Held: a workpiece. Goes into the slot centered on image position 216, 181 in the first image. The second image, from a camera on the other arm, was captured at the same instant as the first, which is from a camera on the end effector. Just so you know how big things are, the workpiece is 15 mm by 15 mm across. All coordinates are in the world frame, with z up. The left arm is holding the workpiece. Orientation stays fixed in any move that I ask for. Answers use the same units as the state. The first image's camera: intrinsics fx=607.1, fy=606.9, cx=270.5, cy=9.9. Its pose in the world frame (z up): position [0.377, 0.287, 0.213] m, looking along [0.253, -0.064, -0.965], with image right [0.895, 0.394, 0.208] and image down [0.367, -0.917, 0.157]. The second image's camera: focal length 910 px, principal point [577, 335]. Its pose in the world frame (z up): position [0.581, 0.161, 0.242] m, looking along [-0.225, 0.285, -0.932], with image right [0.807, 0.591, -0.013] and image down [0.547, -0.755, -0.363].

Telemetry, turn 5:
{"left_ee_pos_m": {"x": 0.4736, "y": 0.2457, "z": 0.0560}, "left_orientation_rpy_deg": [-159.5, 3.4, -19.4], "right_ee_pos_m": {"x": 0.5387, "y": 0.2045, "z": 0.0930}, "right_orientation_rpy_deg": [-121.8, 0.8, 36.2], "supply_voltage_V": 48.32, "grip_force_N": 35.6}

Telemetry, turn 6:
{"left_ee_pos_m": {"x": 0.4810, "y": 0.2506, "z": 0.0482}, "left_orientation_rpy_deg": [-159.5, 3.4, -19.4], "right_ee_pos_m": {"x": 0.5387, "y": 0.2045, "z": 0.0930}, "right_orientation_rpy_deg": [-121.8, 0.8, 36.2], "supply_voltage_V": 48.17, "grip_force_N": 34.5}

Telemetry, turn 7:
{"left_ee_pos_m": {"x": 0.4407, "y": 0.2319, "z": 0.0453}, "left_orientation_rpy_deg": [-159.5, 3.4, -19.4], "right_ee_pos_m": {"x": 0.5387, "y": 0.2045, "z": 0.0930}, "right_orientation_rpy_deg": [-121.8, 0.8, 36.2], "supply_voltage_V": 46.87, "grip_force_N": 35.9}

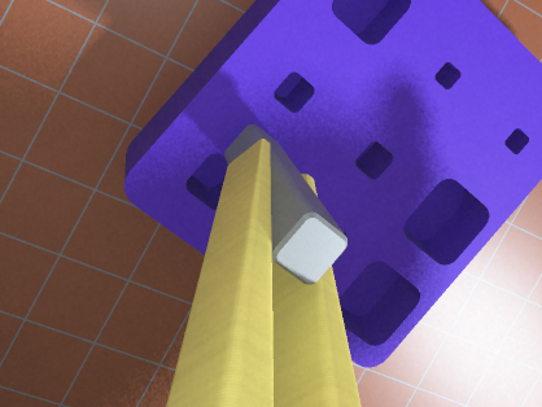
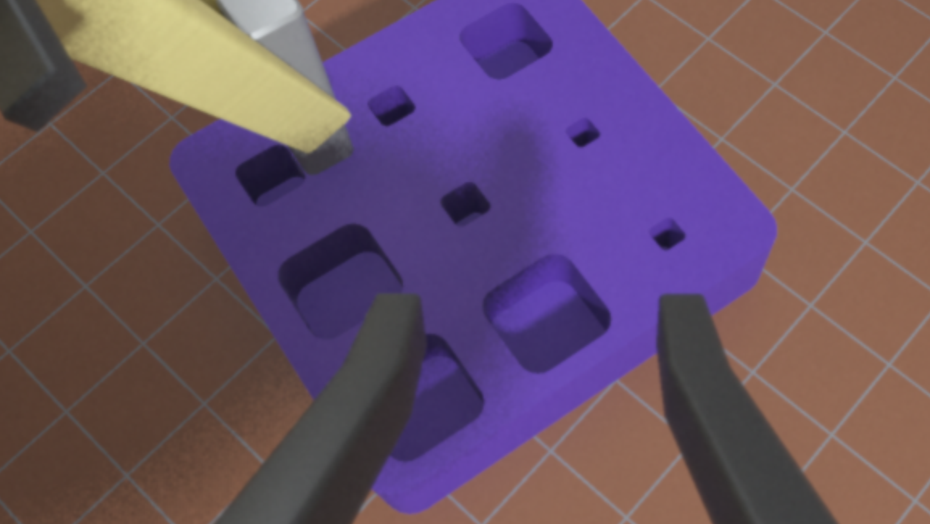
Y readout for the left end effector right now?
0.2319 m
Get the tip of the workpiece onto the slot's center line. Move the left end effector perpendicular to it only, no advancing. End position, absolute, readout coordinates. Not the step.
{"x": 0.4343, "y": 0.2175, "z": 0.0453}
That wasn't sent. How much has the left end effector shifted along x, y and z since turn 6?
{"x": -0.0403, "y": -0.0187, "z": -0.0029}
